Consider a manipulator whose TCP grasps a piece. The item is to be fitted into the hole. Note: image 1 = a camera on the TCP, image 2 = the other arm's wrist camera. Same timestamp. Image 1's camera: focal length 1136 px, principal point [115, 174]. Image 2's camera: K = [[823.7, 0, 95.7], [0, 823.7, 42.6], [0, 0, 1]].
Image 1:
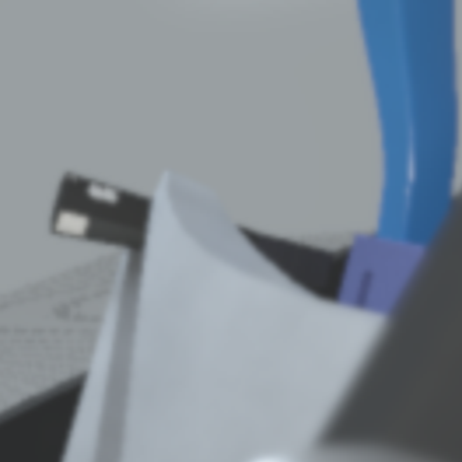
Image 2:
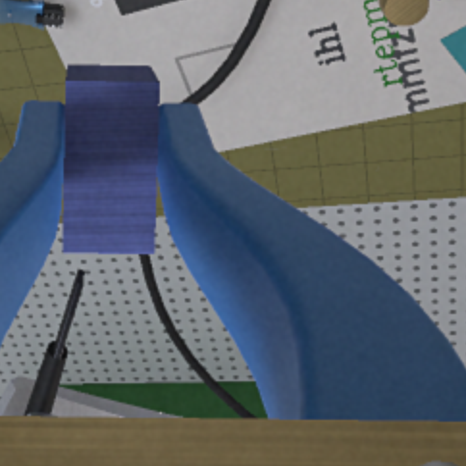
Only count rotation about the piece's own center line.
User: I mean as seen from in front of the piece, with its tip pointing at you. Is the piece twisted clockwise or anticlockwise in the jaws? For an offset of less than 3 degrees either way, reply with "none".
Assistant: clockwise
